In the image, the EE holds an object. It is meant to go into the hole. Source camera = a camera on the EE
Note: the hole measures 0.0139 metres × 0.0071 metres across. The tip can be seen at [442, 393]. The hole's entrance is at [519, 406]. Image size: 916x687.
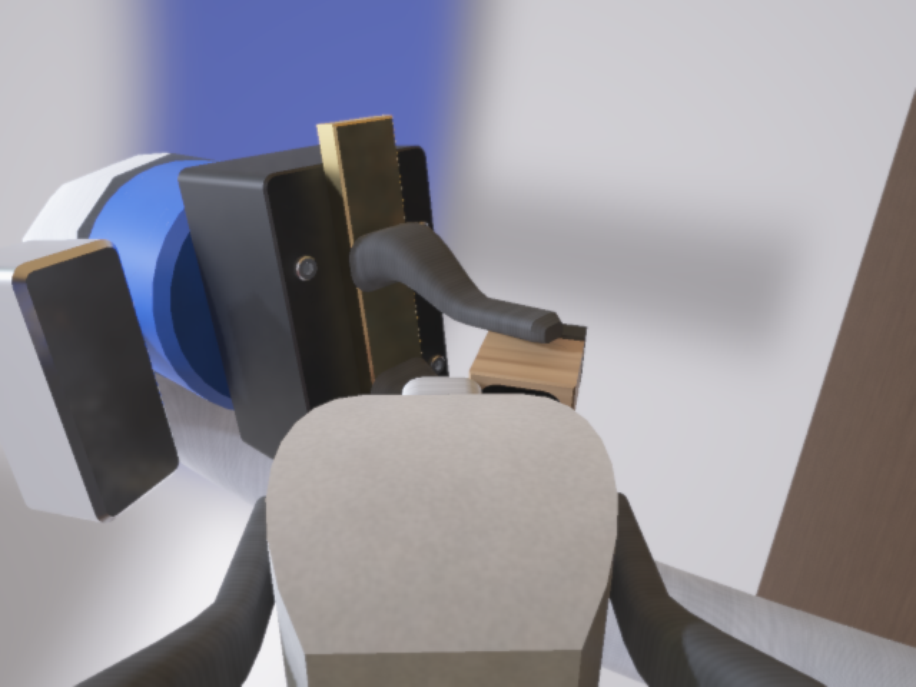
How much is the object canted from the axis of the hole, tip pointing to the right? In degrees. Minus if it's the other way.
-13
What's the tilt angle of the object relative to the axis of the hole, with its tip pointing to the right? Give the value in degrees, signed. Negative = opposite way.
-13
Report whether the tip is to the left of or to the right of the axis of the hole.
left
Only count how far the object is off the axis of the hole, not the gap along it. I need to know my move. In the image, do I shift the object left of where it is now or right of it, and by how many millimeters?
Right of it, 13 mm
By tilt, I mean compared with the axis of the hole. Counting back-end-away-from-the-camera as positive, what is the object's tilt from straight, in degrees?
-10 degrees
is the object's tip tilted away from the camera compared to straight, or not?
yes
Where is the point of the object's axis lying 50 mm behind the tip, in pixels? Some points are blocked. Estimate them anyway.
[443, 626]
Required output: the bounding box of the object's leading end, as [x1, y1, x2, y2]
[404, 377, 479, 410]
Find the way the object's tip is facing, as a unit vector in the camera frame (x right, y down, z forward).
[-0.02, -0.39, 0.92]
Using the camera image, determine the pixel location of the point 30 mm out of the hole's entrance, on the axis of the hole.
[479, 532]
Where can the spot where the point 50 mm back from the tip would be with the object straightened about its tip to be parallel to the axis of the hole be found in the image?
[311, 645]
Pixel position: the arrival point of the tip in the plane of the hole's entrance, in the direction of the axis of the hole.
[445, 388]
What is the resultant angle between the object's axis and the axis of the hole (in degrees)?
17°
